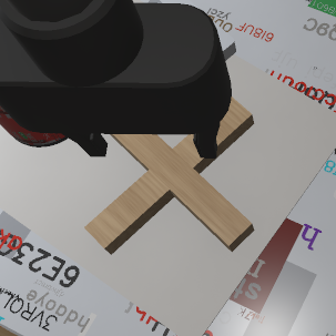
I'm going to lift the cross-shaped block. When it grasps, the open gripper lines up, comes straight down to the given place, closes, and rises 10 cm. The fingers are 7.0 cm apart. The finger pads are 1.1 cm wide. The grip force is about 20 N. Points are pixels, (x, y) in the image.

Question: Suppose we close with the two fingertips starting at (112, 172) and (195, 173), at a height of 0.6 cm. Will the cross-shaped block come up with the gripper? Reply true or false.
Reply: false
